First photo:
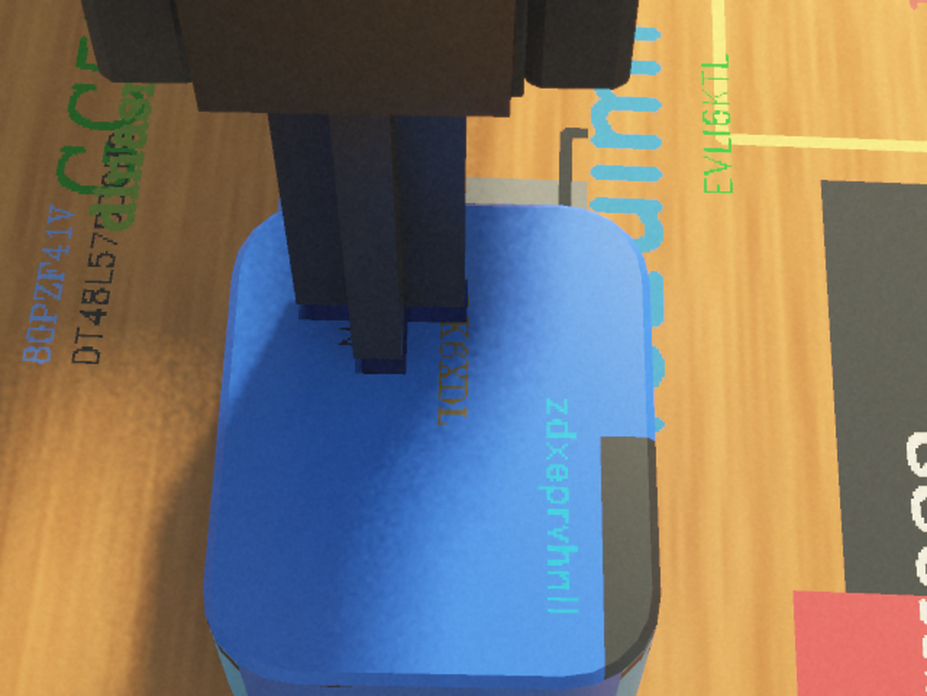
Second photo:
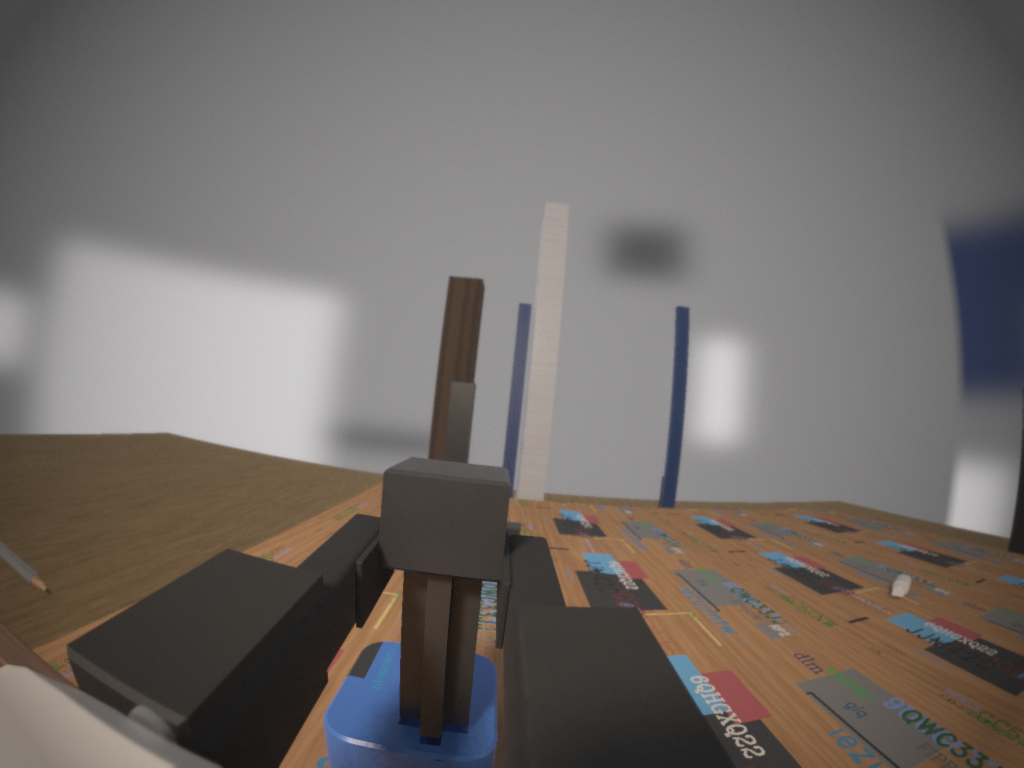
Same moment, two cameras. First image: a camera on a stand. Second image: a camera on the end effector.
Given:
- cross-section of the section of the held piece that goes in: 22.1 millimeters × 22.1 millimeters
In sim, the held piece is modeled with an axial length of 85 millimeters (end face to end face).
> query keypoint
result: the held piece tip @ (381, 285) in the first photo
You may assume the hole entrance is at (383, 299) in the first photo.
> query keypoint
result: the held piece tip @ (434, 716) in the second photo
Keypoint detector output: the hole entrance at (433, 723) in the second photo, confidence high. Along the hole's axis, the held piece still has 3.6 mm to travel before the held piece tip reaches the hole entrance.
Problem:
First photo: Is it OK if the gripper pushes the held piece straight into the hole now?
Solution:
Yes. It's lined up and straight, so guide it straight in.
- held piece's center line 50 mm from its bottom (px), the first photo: (365, 50)
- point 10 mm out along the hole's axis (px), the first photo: (381, 260)
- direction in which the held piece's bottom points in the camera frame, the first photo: [-0.01, 0.48, 0.88]
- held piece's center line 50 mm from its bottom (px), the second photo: (443, 585)
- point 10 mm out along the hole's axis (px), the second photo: (435, 701)
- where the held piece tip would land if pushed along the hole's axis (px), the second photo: (434, 723)
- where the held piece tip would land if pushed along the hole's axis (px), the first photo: (382, 299)
